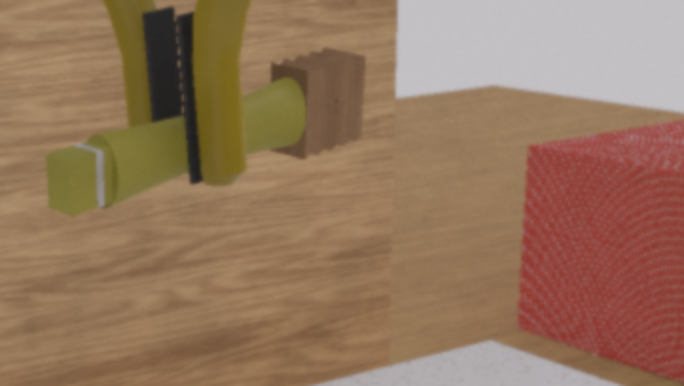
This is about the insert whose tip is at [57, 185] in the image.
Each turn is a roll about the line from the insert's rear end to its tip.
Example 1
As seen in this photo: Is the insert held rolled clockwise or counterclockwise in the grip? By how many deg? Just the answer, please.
clockwise, 6°
